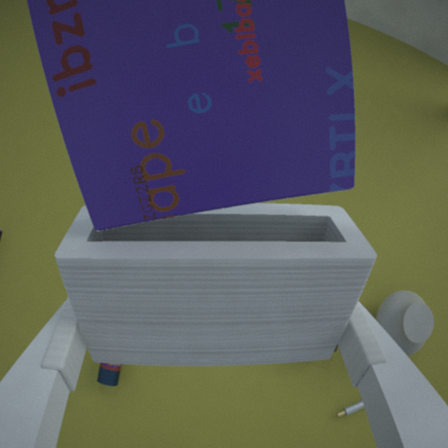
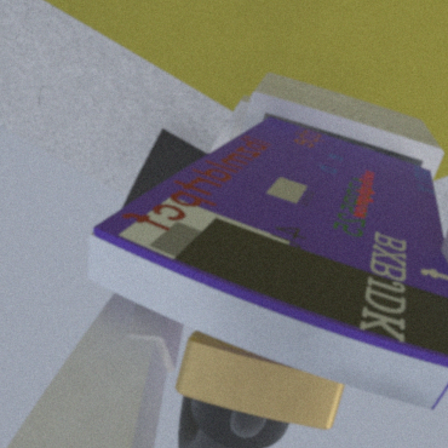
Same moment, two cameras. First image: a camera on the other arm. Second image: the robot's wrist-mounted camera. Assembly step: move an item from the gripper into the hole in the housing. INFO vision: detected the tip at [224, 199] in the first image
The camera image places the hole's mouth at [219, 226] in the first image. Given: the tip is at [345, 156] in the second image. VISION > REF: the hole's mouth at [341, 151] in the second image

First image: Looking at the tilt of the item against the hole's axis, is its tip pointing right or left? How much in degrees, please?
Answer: Right, 11 deg
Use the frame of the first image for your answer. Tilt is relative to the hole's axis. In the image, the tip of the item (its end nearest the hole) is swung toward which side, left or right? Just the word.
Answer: right
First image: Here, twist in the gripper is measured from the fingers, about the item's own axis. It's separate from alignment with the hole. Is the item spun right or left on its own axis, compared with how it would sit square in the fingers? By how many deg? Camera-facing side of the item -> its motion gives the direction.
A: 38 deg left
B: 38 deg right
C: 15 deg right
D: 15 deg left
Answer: D
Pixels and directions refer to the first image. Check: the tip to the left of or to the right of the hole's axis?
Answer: Right
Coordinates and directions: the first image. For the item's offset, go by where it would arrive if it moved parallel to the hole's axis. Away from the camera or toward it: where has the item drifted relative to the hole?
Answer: Away from it
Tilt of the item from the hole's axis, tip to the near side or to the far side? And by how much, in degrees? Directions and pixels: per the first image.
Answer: Near side, 2 deg
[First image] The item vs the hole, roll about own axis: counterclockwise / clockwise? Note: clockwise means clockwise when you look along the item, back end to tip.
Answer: Counterclockwise
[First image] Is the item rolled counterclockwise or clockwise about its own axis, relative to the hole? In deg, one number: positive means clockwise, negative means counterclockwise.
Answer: -2
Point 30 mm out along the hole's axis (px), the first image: [223, 109]
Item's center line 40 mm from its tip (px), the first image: [195, 35]
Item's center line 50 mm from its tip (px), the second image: [323, 201]
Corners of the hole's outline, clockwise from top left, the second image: [265, 112], [423, 160], [411, 189], [256, 143]
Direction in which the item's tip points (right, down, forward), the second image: [0.21, -0.28, 0.94]
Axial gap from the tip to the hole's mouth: 7.1 mm
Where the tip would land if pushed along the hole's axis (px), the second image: [344, 149]
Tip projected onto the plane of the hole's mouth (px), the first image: [223, 224]
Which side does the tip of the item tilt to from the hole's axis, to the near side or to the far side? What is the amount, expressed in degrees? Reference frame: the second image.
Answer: Far side, 7 deg
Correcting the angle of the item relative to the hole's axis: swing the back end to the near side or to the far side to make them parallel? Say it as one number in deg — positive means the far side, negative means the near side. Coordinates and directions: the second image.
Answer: 7
